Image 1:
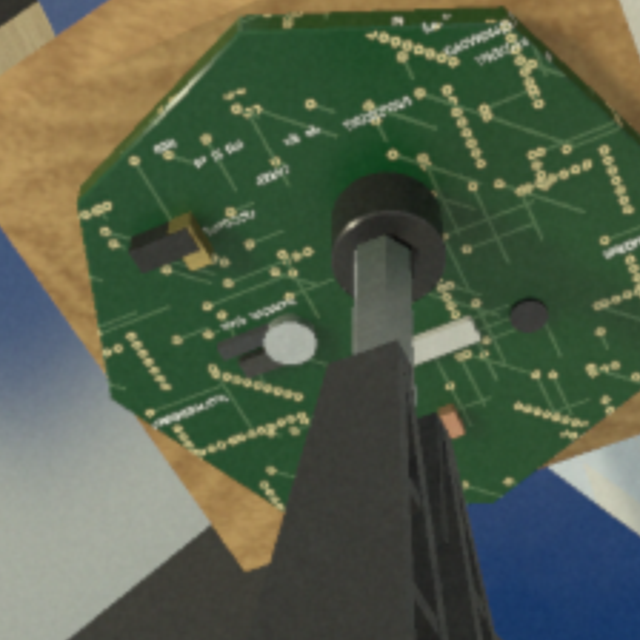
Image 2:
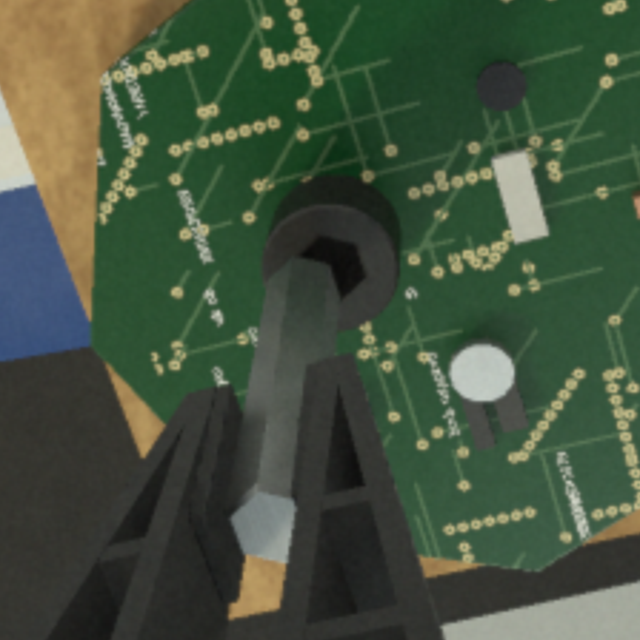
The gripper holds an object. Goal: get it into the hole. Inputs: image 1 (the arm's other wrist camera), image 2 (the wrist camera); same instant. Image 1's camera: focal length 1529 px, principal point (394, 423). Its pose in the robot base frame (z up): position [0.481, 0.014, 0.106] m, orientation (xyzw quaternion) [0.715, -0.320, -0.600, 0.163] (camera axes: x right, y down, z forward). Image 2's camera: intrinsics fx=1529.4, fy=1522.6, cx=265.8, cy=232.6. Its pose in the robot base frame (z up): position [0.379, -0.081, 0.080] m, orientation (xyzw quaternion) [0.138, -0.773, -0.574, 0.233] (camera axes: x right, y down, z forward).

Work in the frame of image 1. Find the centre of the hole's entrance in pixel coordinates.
(388, 261)

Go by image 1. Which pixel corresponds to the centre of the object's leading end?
(381, 258)

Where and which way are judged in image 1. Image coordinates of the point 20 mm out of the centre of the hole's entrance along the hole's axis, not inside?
(394, 344)

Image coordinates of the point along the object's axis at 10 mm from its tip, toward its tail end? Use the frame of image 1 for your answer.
(382, 300)

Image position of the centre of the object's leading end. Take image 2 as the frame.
(304, 286)

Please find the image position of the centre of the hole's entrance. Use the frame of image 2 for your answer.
(329, 270)

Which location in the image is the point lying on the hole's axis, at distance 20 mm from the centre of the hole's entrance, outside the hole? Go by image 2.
(317, 342)

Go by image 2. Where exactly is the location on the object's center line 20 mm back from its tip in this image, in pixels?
(293, 367)

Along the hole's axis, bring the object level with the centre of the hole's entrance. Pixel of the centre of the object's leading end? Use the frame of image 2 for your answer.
(306, 275)

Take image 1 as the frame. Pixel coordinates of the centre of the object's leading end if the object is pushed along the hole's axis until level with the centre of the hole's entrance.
(381, 245)

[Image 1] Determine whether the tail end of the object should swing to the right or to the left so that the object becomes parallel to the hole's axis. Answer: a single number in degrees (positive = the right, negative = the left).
1

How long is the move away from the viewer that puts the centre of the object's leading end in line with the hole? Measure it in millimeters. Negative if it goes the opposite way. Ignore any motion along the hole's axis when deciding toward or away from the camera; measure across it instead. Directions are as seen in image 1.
3

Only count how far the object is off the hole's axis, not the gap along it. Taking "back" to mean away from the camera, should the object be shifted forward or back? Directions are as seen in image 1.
back
